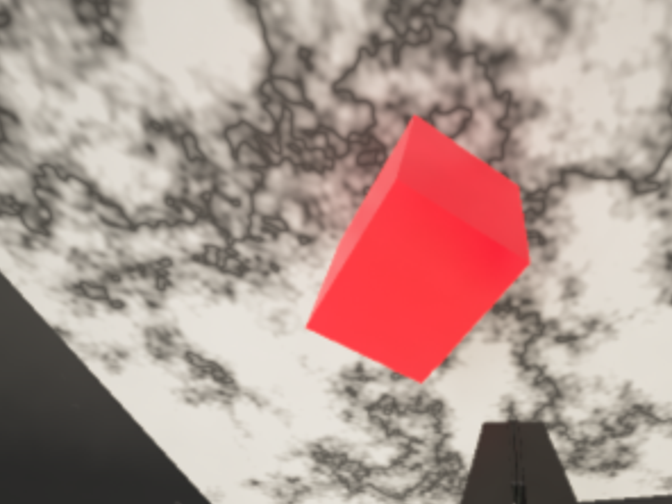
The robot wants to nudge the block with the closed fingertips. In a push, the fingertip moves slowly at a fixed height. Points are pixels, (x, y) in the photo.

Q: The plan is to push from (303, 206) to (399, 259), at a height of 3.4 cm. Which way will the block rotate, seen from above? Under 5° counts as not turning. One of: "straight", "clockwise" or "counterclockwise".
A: straight
